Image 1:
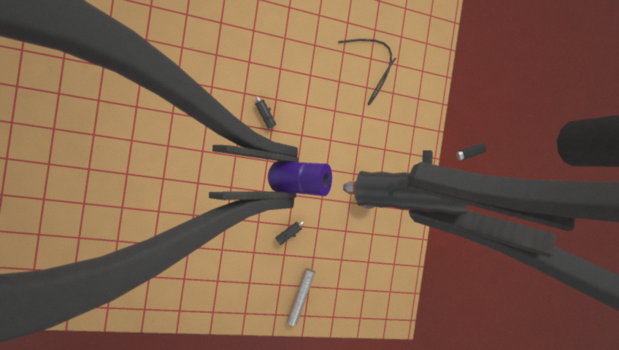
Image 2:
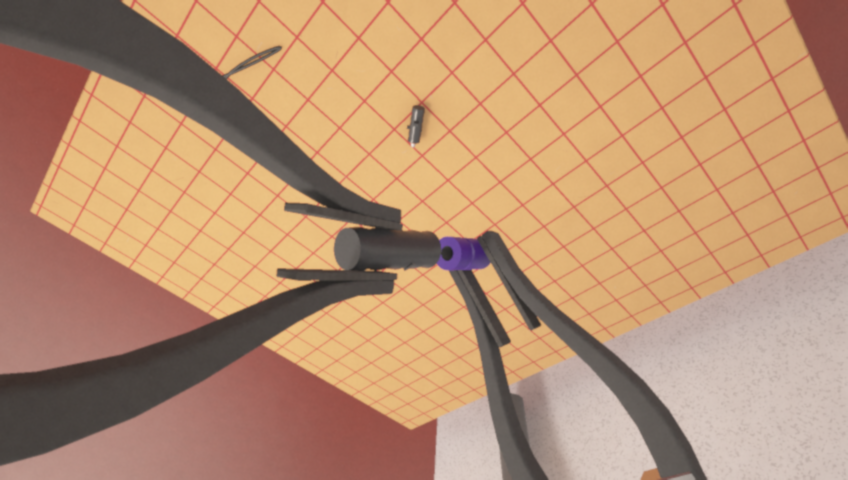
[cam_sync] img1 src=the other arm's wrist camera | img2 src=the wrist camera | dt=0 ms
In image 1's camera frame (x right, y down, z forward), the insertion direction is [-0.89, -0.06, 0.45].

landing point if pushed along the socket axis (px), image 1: [325, 185]
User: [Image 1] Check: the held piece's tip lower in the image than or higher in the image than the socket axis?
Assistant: lower
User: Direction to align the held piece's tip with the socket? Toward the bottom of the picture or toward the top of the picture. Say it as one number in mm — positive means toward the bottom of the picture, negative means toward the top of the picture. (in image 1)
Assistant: -2.2
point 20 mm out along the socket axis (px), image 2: [411, 252]
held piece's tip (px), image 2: [438, 249]
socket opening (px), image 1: [325, 179]
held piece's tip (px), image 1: [344, 187]
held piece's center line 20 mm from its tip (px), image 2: [399, 249]
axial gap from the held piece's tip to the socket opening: 7.8 mm
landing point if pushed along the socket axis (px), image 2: [451, 250]
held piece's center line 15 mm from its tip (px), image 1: [384, 189]
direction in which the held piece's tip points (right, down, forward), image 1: [-0.89, -0.04, 0.45]
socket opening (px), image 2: [447, 253]
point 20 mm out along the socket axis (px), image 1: [376, 183]
